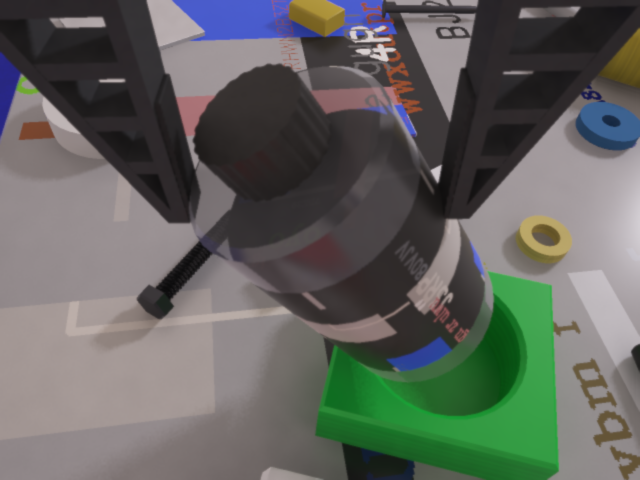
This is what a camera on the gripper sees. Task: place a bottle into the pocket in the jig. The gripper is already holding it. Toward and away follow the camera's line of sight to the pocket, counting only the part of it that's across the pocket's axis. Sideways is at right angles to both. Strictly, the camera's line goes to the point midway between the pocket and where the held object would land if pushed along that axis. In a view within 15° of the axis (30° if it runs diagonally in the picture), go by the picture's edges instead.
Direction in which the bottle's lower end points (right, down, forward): [0.47, 0.48, 0.74]
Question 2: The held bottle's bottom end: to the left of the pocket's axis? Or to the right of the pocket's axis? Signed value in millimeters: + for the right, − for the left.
-12.1
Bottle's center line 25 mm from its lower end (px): [384, 272]
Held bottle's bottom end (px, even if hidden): [415, 306]
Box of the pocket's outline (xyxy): [366, 274, 521, 413]
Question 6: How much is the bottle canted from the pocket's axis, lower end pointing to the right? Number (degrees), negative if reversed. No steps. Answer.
26
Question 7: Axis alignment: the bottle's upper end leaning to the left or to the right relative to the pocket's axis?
Left
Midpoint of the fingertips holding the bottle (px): [318, 205]
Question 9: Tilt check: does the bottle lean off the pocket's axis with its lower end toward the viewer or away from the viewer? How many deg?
20 degrees away
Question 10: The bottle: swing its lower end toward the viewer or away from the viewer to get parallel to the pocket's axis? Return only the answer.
Toward
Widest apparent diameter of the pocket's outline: 162 px
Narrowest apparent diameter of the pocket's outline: 132 px
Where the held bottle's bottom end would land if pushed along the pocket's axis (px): [407, 327]
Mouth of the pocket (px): [443, 337]
